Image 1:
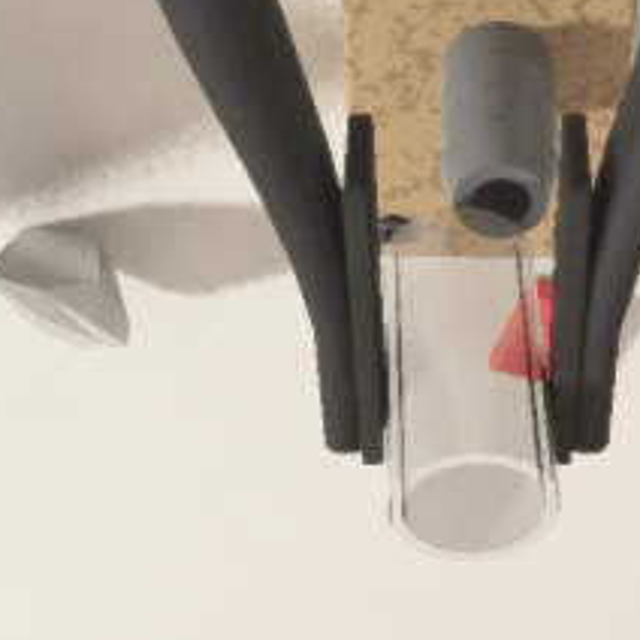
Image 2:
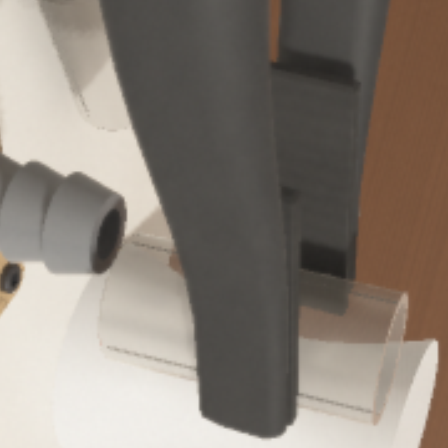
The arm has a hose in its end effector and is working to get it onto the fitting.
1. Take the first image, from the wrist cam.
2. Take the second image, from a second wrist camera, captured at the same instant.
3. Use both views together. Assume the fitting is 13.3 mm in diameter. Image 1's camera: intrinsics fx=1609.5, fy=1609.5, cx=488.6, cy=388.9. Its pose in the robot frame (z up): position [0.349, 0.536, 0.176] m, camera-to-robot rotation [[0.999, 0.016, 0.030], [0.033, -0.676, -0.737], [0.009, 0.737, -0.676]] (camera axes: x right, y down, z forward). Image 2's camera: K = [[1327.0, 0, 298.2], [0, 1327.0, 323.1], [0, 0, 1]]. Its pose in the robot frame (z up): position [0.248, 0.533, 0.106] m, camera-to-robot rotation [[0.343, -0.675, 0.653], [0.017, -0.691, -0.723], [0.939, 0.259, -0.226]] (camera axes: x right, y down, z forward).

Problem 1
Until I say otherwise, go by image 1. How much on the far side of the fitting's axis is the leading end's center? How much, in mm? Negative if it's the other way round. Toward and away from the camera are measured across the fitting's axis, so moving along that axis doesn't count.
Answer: 5
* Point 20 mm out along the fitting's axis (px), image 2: (258, 274)
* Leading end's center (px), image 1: (458, 262)
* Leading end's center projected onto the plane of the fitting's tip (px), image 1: (458, 238)
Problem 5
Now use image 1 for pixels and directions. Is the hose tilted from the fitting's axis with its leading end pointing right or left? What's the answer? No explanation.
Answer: Left
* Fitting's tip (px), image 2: (108, 234)
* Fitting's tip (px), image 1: (500, 202)
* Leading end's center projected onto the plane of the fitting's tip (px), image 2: (96, 288)
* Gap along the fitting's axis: 4 mm
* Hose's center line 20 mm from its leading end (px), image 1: (466, 397)
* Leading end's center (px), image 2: (124, 296)
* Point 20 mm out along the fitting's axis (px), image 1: (503, 334)
